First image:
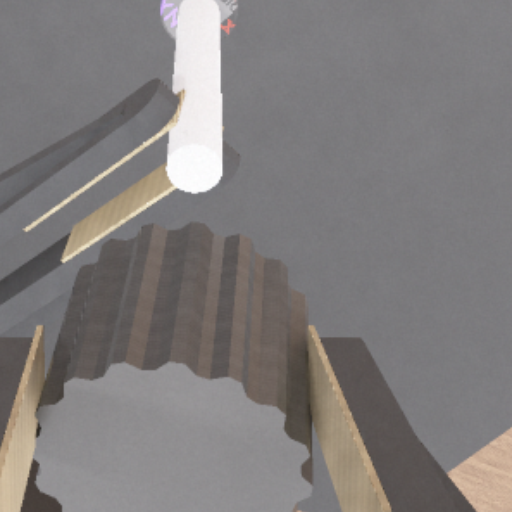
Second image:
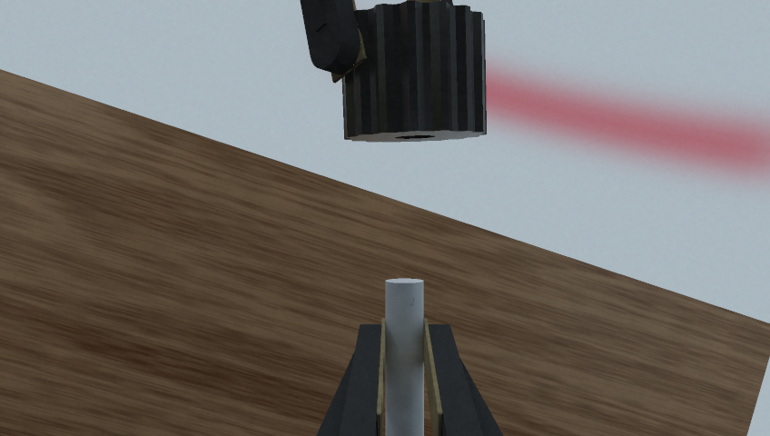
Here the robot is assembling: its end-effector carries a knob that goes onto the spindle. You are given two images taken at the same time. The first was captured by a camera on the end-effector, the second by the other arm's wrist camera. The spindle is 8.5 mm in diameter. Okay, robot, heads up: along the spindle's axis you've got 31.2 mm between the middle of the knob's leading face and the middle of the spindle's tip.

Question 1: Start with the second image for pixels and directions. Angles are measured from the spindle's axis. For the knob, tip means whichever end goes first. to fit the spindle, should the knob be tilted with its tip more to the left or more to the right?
left
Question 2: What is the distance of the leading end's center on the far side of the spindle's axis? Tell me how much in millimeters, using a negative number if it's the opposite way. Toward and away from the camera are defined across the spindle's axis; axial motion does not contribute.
-3
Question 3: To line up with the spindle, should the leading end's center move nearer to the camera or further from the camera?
Further
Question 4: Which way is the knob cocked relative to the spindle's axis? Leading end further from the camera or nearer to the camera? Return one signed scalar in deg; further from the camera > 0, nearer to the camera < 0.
+4
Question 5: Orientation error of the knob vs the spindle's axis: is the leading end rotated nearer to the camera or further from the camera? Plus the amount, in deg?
Further, 4°
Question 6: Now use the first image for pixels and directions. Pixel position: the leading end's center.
(188, 320)
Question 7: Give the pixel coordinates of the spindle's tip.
(194, 168)
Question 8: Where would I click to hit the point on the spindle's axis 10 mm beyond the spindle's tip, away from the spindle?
(193, 205)
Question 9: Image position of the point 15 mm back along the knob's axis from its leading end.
(175, 409)
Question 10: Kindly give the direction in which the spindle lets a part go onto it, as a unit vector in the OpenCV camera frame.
[0.08, -0.47, 0.88]
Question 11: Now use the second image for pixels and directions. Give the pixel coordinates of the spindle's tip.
(404, 280)
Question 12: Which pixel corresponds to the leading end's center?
(415, 137)
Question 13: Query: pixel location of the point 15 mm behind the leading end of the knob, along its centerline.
(413, 65)
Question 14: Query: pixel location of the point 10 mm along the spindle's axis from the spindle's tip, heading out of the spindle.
(404, 235)
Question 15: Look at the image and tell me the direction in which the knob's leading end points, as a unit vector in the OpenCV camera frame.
[0.03, 1.00, 0.08]
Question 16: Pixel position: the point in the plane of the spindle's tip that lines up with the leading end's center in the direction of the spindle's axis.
(415, 282)
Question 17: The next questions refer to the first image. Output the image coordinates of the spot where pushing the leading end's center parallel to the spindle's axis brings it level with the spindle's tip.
(192, 188)
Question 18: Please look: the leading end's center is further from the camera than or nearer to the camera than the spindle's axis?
Further
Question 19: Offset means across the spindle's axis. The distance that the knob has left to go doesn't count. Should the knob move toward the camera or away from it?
toward
